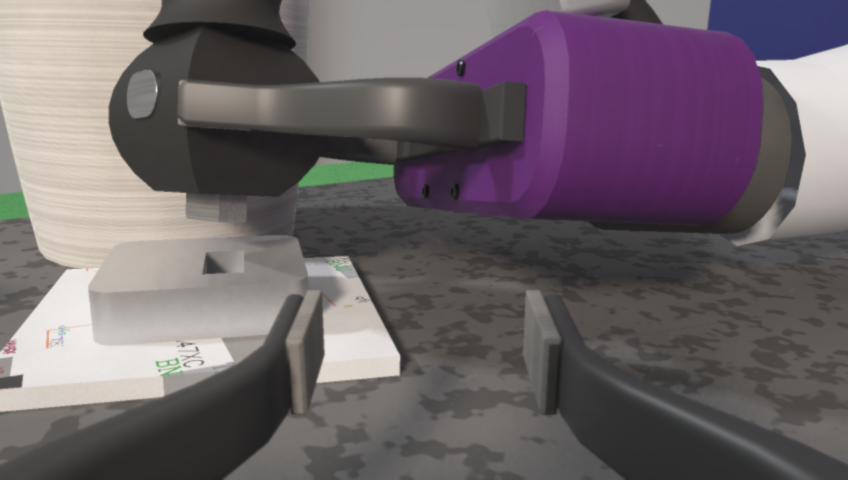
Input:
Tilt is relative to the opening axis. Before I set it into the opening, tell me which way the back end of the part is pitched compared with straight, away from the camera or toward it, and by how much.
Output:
Away from the camera by 10°
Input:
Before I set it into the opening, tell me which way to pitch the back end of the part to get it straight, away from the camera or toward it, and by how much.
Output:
Toward the camera by 10°
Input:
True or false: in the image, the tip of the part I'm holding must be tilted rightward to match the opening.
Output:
True
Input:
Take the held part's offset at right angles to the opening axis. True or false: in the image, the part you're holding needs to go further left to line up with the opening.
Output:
False
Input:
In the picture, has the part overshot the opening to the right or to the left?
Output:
It has overshot to the left.
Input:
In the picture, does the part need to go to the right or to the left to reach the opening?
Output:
It needs to go to the right.
